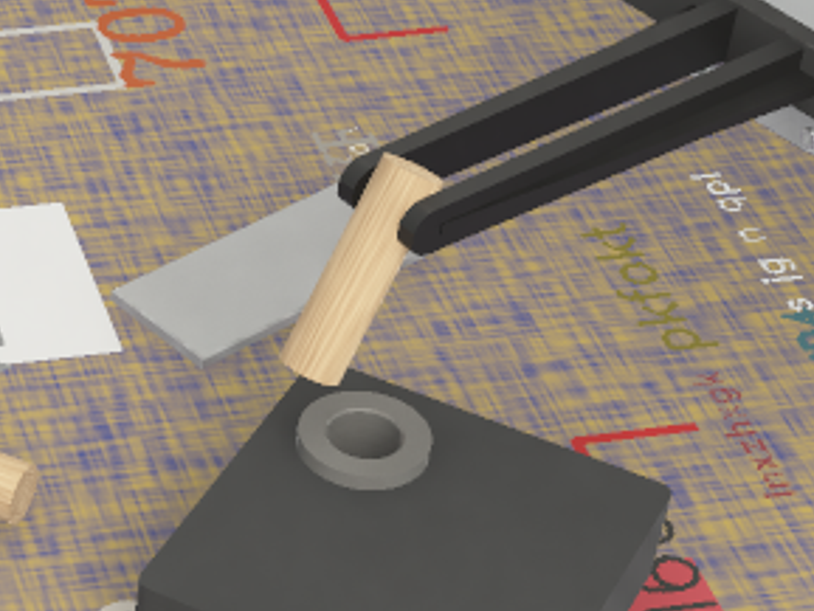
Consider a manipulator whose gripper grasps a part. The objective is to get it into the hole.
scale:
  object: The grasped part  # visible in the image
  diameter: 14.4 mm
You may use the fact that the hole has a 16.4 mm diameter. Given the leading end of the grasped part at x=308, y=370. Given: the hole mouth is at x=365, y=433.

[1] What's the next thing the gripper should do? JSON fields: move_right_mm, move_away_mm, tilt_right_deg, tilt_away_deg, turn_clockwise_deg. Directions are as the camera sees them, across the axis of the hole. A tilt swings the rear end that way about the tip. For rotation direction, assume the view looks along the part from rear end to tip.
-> {"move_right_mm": 14.2, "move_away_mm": -6.2, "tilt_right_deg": -18, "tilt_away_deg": -25, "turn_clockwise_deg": 0}

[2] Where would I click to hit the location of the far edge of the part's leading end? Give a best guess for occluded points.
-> x=305, y=360

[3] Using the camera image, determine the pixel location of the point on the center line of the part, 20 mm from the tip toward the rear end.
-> x=350, y=290

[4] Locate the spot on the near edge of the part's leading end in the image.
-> x=311, y=379

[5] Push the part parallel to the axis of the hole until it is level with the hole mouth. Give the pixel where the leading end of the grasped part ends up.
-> x=303, y=406

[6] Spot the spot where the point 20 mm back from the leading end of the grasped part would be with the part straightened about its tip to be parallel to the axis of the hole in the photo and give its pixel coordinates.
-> x=319, y=298

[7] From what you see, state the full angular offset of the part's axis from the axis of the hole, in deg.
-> 31
